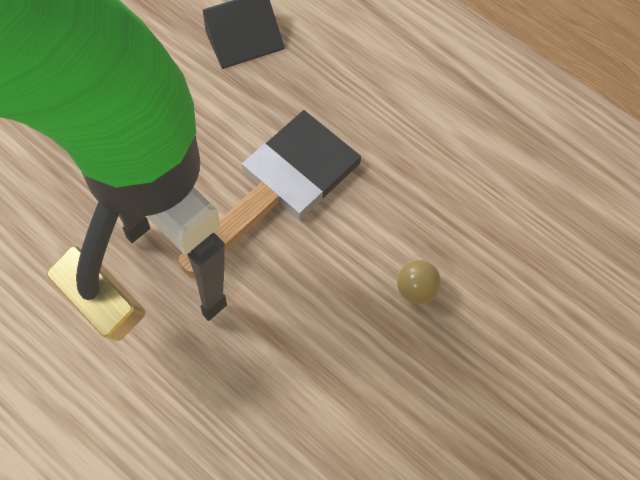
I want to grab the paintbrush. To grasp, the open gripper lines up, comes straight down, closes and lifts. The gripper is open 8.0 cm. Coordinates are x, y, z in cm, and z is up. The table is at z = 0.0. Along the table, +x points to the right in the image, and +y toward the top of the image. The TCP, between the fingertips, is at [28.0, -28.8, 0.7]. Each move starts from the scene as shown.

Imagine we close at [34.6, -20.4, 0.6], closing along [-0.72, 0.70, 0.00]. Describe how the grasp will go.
A finger hits the paintbrush on the way in.

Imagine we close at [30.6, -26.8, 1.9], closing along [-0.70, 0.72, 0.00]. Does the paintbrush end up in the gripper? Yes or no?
No

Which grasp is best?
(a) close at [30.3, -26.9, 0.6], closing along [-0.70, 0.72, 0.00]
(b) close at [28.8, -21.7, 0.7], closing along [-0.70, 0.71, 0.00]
(a)

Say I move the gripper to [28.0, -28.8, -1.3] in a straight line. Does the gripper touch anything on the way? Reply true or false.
true

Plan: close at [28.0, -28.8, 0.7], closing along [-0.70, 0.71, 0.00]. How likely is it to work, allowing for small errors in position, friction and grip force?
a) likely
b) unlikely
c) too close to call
c

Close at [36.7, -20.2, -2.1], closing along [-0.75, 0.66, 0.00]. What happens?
A finger hits the table on the way in.
